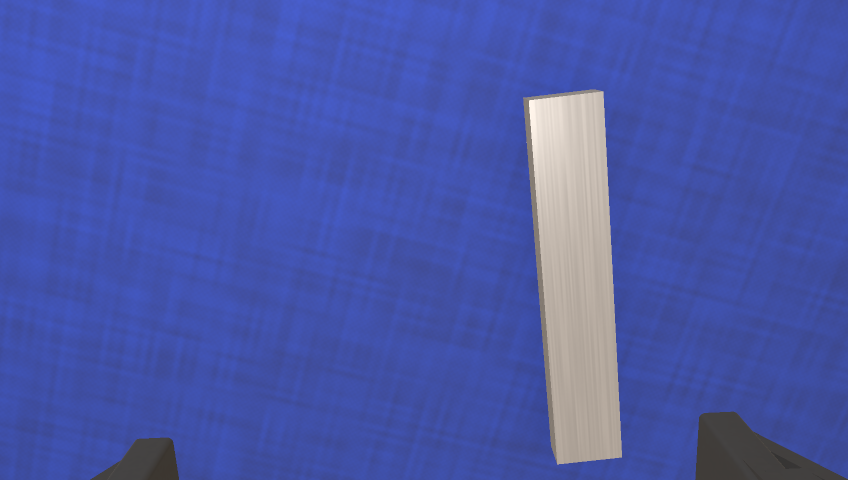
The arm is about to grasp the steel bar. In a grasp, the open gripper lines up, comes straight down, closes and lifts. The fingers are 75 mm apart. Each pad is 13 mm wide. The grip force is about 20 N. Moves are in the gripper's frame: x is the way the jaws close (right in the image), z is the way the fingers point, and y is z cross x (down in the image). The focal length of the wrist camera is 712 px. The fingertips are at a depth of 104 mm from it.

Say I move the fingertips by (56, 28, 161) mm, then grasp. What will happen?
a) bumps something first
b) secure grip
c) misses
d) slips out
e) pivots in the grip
b

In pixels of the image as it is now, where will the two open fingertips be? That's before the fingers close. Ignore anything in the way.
(479, 289) and (679, 279)
